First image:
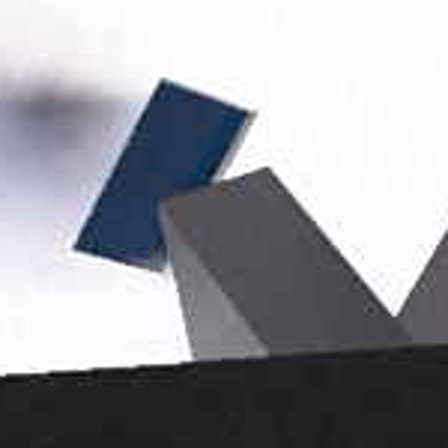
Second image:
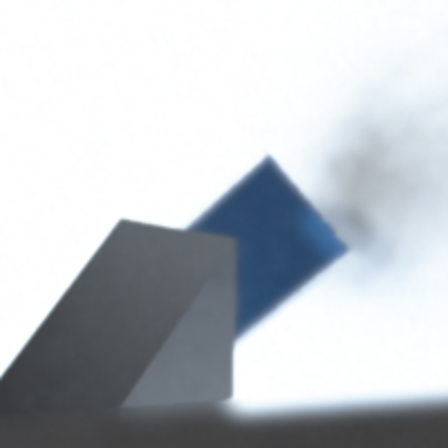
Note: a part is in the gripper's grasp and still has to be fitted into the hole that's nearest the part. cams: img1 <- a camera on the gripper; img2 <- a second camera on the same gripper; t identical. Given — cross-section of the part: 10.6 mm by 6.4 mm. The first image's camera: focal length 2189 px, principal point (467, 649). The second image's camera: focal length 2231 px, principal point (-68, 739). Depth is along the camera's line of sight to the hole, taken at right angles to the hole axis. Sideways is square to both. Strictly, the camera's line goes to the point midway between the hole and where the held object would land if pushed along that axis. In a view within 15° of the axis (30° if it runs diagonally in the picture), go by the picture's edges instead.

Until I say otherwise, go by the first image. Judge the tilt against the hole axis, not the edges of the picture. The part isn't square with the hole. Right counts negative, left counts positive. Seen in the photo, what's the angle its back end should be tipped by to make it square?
-4°
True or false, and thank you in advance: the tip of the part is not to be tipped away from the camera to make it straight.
True
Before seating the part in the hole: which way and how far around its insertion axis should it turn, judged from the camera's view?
clockwise 41°
